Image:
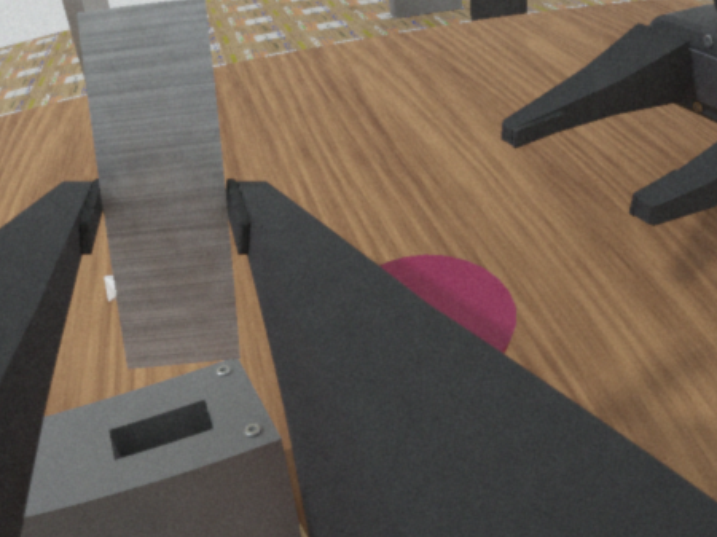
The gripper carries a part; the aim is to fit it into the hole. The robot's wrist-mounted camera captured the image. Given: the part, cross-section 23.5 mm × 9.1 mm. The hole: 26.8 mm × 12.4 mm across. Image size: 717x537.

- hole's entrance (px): (160, 429)
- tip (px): (183, 354)
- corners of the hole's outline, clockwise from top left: (108, 429), (204, 399), (216, 427), (114, 460)
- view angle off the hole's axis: 49°
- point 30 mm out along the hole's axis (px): (128, 337)
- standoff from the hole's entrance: 30.2 mm
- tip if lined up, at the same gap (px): (127, 336)
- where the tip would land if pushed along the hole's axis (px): (213, 450)

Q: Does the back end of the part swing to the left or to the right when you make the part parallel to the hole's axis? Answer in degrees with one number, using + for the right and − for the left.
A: -9

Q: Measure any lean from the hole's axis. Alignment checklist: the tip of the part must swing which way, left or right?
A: right

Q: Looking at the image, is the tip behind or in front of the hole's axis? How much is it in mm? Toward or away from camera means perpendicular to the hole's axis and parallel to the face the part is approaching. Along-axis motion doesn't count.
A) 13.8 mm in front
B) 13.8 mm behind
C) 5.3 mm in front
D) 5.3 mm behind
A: A

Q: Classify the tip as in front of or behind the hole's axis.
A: in front

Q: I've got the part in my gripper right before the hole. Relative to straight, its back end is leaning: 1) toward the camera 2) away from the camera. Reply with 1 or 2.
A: 2

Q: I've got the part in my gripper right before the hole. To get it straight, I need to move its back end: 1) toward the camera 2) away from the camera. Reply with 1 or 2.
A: 1

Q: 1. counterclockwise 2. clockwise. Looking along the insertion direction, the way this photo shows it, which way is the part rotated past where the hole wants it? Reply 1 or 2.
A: 2

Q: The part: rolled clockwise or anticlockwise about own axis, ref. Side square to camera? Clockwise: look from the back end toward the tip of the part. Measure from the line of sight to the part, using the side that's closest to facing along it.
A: clockwise
